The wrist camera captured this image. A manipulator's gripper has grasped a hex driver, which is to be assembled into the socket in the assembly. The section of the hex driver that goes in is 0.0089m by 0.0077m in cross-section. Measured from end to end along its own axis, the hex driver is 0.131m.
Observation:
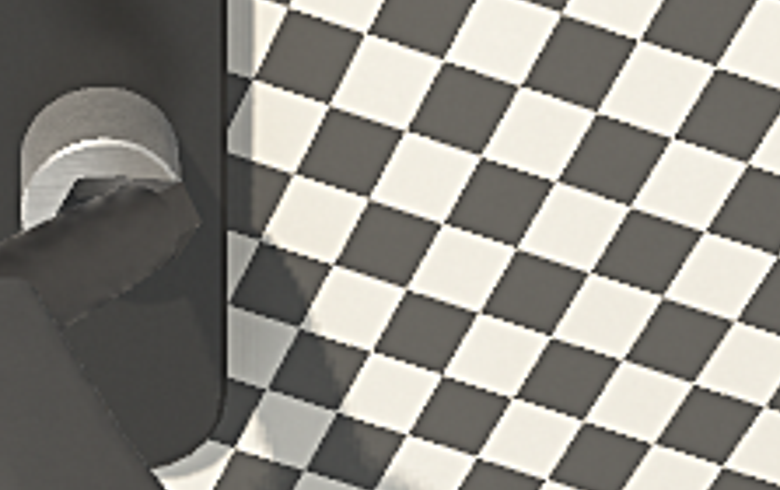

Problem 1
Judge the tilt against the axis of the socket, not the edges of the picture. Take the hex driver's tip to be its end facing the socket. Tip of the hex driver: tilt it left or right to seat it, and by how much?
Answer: Left by 15°
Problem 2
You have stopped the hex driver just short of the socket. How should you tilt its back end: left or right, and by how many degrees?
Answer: Right, 15°
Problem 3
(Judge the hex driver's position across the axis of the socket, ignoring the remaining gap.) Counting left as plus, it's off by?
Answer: -5.4 mm
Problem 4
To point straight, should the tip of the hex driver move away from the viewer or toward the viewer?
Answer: toward
